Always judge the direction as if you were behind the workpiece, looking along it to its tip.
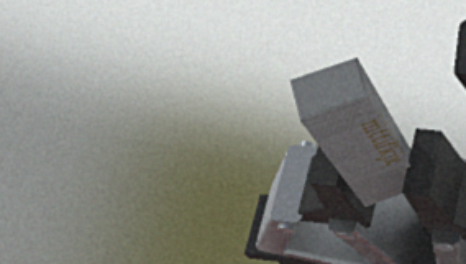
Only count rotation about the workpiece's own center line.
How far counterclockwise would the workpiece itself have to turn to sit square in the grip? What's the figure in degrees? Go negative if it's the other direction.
27.2
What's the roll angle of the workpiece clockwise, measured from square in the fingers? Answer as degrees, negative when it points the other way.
27.2
